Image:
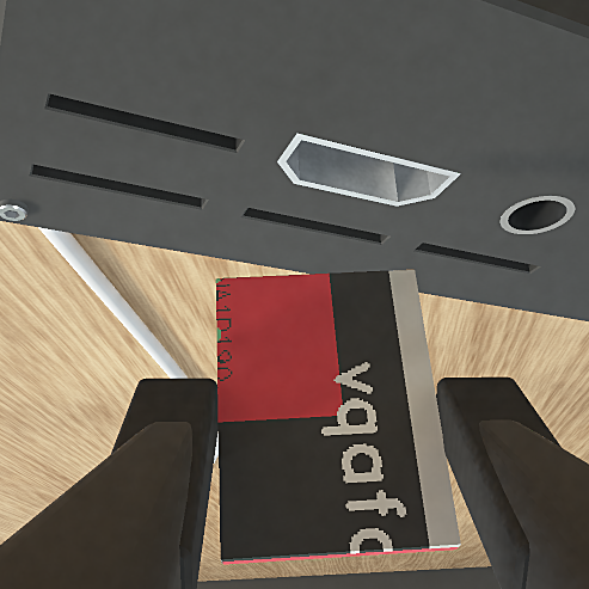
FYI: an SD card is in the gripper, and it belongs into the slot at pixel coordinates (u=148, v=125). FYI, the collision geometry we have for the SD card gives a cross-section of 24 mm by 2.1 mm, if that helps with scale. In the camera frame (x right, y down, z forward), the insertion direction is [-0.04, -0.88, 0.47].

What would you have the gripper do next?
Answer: Turn the SD card 22.6° clockwise, as seen from its back end. Move the SD card 2.05 cm left and 0.46 cm closer to the camera. Then push it straight in.
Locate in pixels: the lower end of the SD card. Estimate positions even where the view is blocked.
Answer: (315, 277)
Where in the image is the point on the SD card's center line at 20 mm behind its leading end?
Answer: (330, 438)
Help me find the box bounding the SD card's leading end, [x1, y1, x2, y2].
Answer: [215, 268, 414, 285]
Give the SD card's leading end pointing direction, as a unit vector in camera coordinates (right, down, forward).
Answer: [-0.06, -0.87, 0.50]
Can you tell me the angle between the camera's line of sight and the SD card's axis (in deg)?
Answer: 61.2
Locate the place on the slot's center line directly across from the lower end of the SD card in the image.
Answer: (140, 259)
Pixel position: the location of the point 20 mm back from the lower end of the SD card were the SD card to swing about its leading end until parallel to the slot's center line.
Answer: (325, 440)
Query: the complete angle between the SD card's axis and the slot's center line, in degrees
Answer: 2.2
